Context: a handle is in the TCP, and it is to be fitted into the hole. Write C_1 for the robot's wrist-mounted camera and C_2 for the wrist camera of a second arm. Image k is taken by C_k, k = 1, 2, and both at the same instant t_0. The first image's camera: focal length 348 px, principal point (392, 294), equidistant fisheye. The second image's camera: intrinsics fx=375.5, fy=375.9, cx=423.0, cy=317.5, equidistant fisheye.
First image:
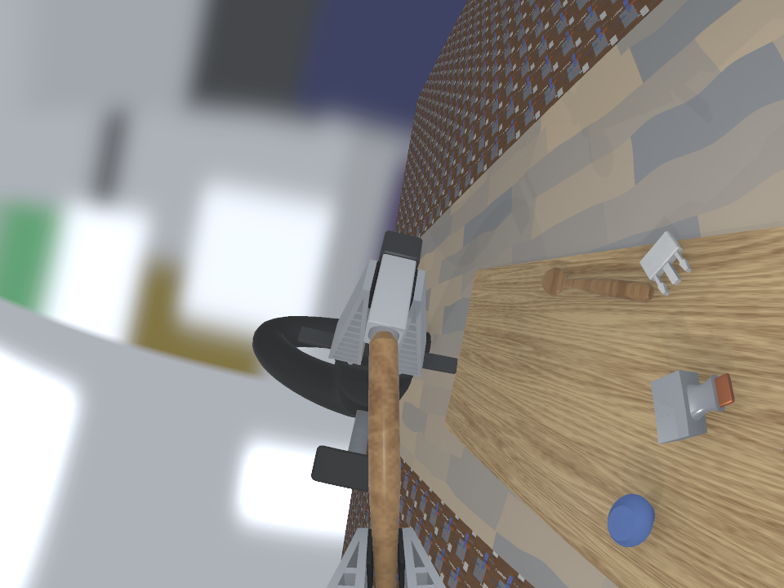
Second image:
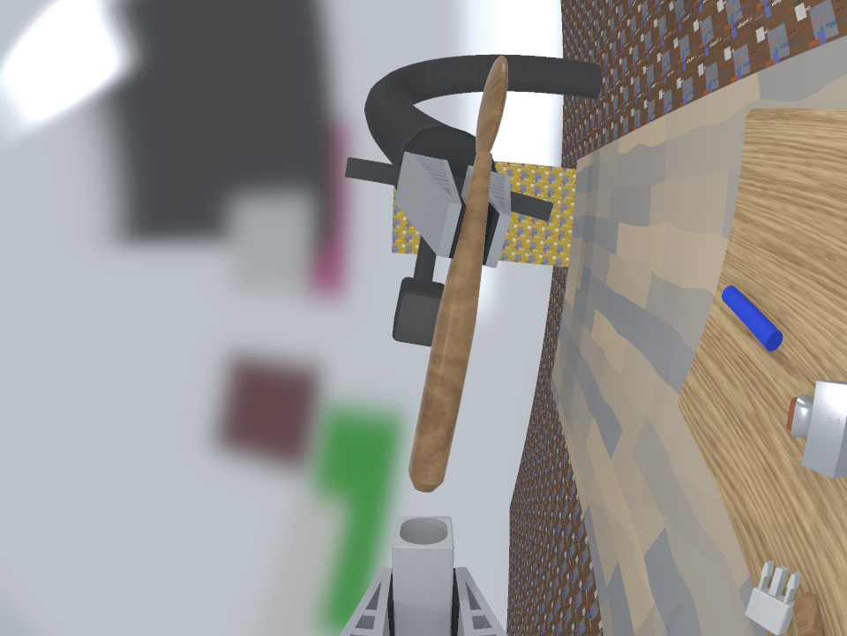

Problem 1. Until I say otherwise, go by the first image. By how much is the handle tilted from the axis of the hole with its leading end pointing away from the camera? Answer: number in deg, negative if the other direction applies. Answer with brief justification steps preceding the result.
If it were straight, the handle would be seen about 62° from end-on
It's seen about 68° from end-on
Its back end leans 68 - 62 = 6° away from the camera, so its leading end points towards the camera
Answer: -6
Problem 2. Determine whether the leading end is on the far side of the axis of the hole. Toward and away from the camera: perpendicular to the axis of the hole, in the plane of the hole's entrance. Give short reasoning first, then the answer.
The first image: leading end at (383, 335), hole at (383, 336)
The second image: leading end at (423, 486), hole at (423, 530)
Let g be the gap along the axis, d the offset away from the first image's camera, and s the offset to the right in the first image
s ≈ 0.1 mm
In the first image it looks -0.2 mm out along the axis: 0.89 g + 0.46 d = -0.2
In the second image it looks 14.0 mm out along the axis: 0.89 g - 0.45 d + 0.01 s = 14.0
Solving: g = 7.8 mm, d = -15.6 mm
Answer: No
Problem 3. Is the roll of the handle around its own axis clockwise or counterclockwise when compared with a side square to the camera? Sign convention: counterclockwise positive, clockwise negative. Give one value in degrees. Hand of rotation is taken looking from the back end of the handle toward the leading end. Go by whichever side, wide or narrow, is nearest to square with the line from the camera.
+2
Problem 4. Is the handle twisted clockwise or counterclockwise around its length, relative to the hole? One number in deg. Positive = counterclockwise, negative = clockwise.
+10
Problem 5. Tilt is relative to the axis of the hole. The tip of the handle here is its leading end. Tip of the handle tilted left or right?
Left
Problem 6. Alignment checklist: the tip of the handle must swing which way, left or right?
right
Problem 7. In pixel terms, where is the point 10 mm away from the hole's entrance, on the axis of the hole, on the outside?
(379, 357)
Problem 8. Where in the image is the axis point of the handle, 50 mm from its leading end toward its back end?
(384, 473)
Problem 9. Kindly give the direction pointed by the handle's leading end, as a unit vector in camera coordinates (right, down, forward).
[-0.01, -0.87, 0.49]
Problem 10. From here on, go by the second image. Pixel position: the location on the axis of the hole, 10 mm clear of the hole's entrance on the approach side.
(424, 497)
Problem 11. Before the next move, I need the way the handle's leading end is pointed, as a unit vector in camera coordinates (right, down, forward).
[-0.18, 0.98, -0.02]
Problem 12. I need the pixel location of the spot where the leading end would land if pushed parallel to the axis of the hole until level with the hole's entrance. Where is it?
(423, 508)
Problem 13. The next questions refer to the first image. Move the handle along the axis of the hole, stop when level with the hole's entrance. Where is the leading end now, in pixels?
(387, 318)
